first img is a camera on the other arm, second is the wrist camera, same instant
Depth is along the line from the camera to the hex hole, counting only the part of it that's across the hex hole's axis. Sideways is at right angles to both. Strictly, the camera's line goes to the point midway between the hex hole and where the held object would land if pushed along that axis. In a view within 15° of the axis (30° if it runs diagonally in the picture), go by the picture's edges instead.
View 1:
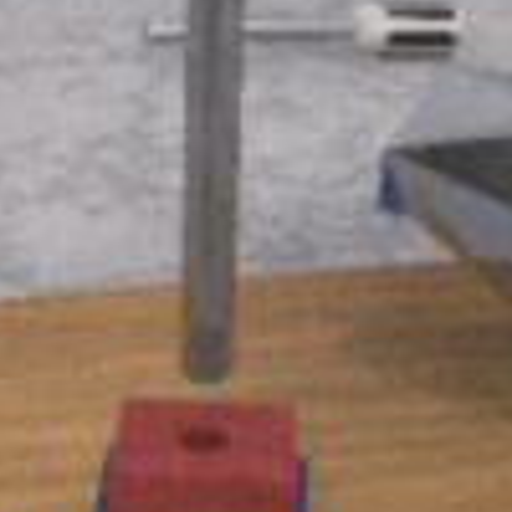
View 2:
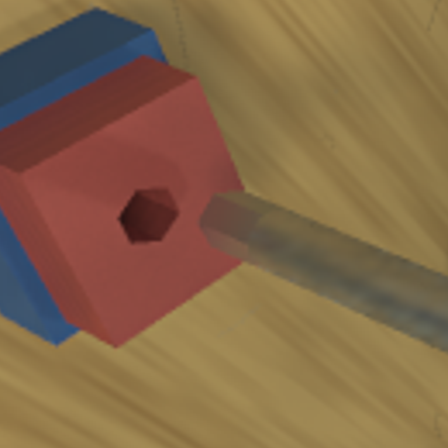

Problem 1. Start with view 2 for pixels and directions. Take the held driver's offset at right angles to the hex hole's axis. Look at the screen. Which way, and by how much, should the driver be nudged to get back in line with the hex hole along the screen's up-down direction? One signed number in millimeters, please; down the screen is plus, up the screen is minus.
+3.8 mm
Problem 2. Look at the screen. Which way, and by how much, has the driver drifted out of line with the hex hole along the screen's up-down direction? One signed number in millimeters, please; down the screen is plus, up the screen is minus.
-3.8 mm
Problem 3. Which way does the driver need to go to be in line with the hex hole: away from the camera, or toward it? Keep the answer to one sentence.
It needs to go toward the camera.
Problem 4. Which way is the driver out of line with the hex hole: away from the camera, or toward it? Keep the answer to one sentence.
It is out of line away from the camera.
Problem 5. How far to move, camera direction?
2.1 mm toward the camera.
